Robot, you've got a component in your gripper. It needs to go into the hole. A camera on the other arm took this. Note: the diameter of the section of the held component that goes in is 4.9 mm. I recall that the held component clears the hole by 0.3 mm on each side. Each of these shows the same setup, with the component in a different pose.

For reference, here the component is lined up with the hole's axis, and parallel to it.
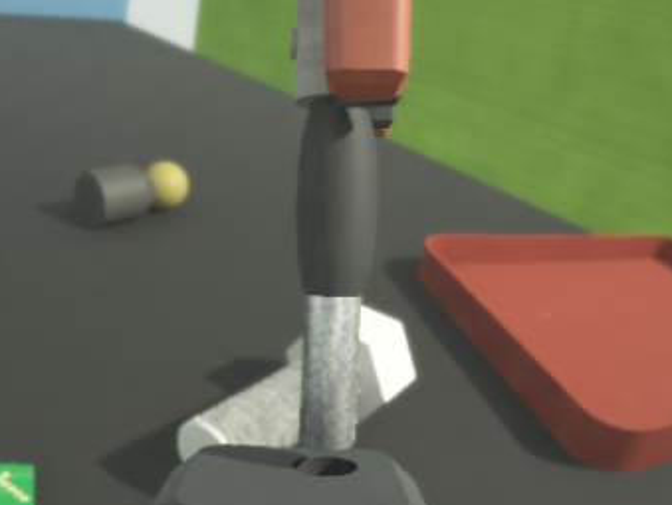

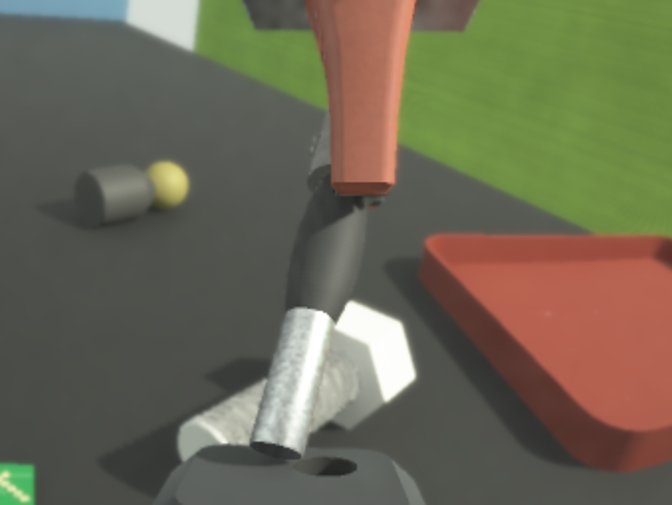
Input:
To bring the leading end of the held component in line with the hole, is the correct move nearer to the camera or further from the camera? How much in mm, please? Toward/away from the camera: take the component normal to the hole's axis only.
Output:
0.8 mm further
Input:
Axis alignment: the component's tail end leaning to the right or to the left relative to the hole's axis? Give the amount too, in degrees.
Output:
11 deg right
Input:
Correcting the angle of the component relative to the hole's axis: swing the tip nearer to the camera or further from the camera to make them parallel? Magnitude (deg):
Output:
33 deg further
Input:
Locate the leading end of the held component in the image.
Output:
(275, 451)

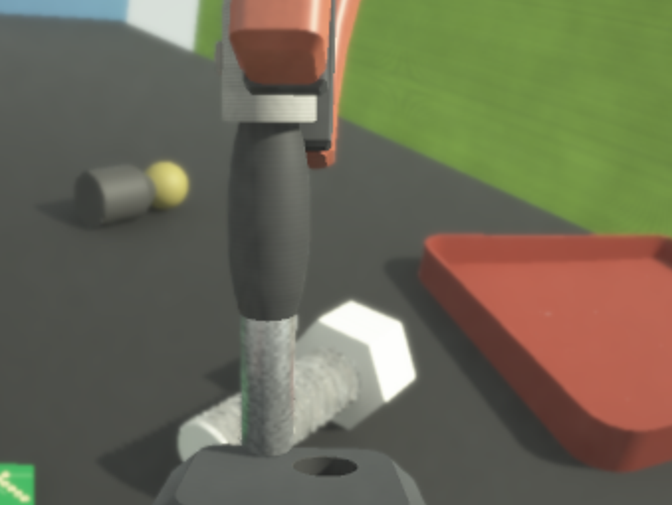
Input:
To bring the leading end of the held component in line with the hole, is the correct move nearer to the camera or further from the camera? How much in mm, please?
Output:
3.7 mm nearer
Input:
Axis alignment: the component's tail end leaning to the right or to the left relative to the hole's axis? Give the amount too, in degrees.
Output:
1 deg left
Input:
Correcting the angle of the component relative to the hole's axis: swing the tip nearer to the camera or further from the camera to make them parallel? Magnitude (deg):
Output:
12 deg nearer
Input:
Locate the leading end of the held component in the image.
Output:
(267, 444)
